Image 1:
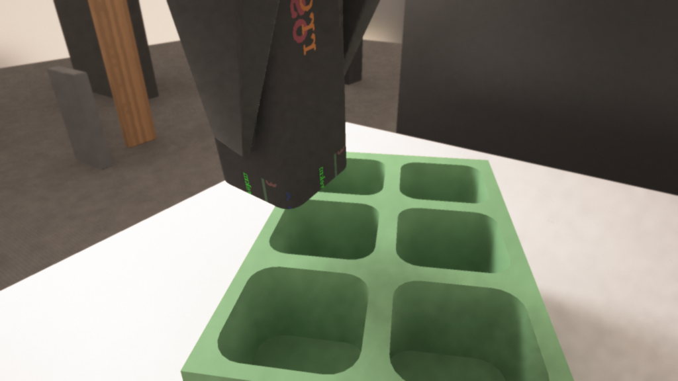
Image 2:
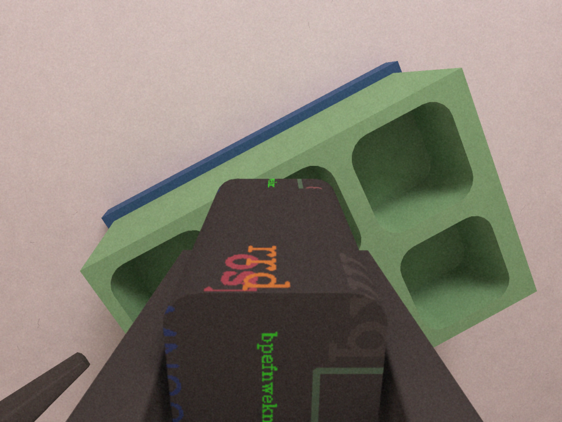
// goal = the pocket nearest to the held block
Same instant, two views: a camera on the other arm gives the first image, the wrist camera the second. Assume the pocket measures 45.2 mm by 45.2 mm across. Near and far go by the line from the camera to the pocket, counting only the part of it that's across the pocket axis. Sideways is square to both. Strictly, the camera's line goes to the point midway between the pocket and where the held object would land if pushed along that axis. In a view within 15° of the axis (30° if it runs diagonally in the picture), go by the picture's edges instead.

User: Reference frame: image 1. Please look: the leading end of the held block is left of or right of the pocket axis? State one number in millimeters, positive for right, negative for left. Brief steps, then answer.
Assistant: Tip at (286, 170), pocket at (327, 226)
Gap along the axis ≈ 30.3 mm
Pushed straight in, it lands at (290, 233)
Its miss has a component of 36.7 px left
Scale that way ≈ 2.27 px/mm
Offset = 36.7 / 2.27 = 16.2 mm
Answer: -16.2
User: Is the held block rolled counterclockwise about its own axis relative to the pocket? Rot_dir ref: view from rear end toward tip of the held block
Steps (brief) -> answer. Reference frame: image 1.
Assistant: Across its tip, its midline runs from (252, 195) to (315, 149)
Matched to the pocket, that would run from (273, 200) to (297, 145)
So it's rolled about 27° clockwise
Answer: No
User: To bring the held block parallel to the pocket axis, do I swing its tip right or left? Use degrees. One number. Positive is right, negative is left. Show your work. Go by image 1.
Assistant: Tip at (286, 170)
30 mm back along its center line: (277, 102)
If it were straight, that would be at (281, 97)
The difference has a component of 3.8 px left
At about 2.78 px/mm, that's 3.8 / 2.78 = 1.4 mm
Its rear end leans asin(1.4 / 30) = 3° that way, so its tip points right
Answer: -3
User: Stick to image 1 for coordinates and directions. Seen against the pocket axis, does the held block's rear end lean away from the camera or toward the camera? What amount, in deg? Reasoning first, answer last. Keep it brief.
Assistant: Tip at (286, 170)
30 mm back along its center line: (277, 102)
If it were straight, that would be at (281, 97)
The difference has a component of 3.8 px toward the camera
At about 0.78 px/mm, that's 3.8 / 0.78 = 4.9 mm
Its rear end leans asin(4.9 / 30) = 9° that way, so its tip points away from the camera
Answer: Toward, 9°
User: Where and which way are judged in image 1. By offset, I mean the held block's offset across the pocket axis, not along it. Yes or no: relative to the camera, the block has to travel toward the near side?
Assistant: No
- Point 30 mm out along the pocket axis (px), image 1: (326, 165)
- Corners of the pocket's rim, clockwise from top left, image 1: (290, 198), (380, 204), (373, 262), (262, 251)
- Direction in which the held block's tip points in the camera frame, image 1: [0.03, 0.79, 0.61]
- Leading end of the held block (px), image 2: (275, 234)
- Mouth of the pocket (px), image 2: (298, 231)
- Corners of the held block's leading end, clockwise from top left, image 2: (214, 178), (336, 178), (331, 286), (219, 286)
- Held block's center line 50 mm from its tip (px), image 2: (275, 320)
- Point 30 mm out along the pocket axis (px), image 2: (316, 258)
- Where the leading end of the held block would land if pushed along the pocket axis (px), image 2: (264, 210)
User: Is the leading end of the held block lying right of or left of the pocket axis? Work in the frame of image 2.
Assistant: Left
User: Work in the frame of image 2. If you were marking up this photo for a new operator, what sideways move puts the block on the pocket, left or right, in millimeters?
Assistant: Right, 7.8 mm
